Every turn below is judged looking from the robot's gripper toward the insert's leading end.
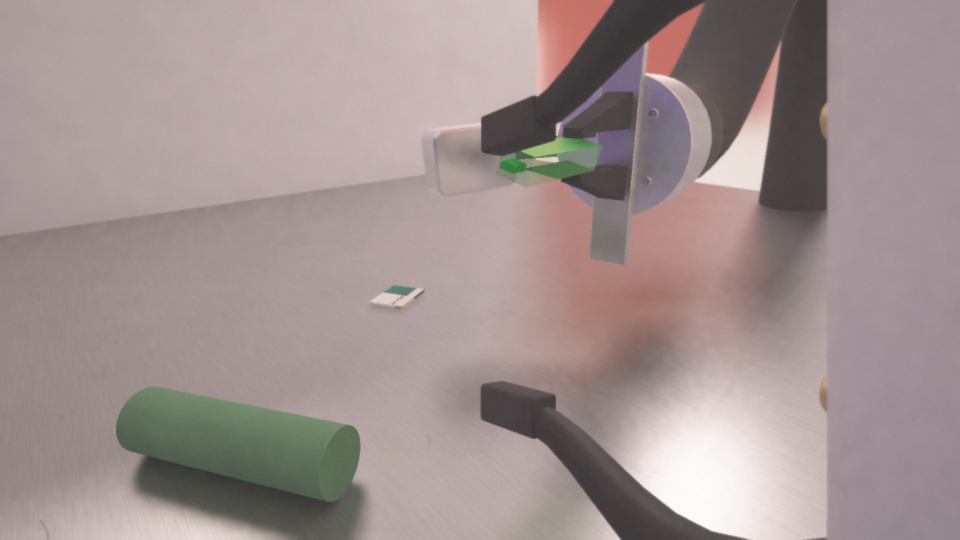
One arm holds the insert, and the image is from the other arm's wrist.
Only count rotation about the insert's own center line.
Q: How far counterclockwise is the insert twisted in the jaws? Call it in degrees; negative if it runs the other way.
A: 16
